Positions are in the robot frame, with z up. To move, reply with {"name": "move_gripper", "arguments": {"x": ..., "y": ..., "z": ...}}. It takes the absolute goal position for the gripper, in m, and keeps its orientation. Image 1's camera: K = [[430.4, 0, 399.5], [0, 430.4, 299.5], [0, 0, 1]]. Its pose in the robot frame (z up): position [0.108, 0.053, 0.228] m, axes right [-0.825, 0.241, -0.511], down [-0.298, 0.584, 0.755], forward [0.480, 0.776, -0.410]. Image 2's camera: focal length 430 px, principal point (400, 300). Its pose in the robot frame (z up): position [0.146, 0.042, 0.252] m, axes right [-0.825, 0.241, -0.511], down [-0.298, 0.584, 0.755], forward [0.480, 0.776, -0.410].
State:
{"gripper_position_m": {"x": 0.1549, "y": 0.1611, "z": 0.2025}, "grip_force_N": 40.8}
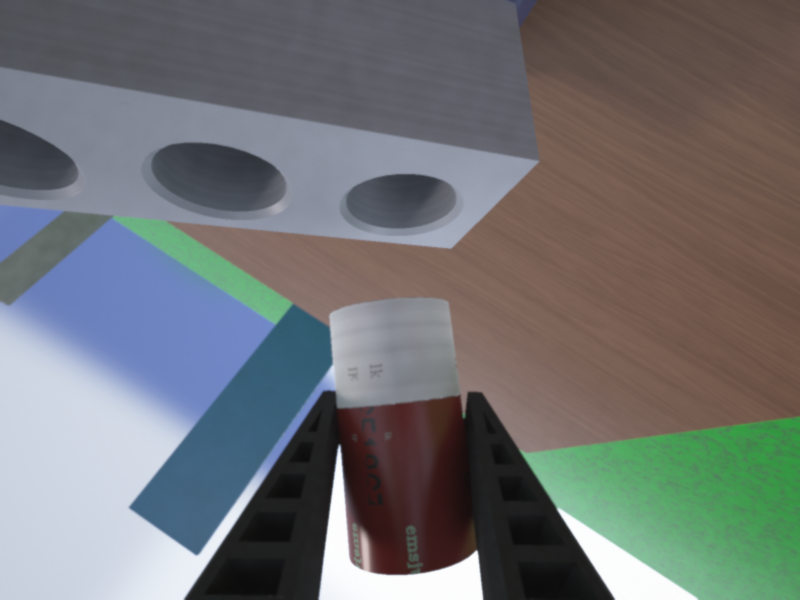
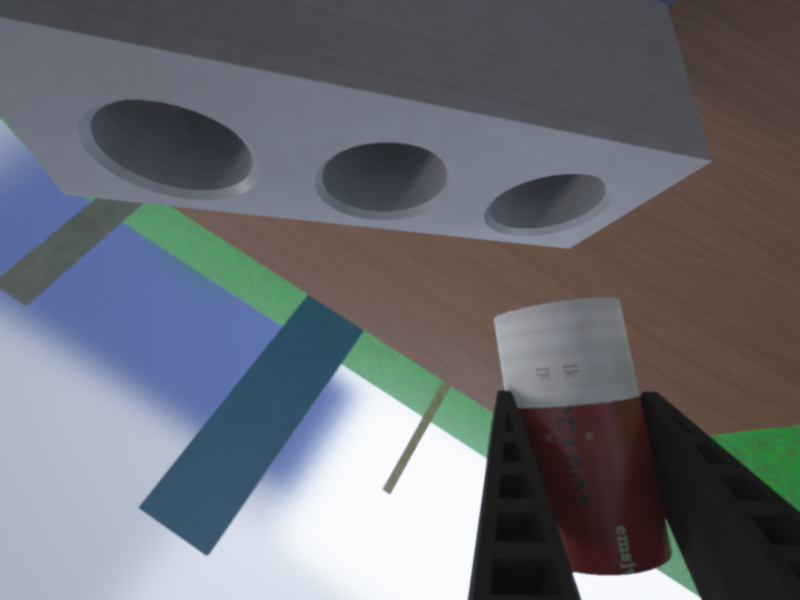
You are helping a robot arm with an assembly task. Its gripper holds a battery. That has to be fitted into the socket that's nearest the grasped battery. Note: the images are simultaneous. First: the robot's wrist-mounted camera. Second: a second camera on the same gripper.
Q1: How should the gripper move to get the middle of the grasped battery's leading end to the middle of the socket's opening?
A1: {"name": "move_gripper", "arguments": {"x": 0.1691, "y": 0.1562, "z": 0.1704}}
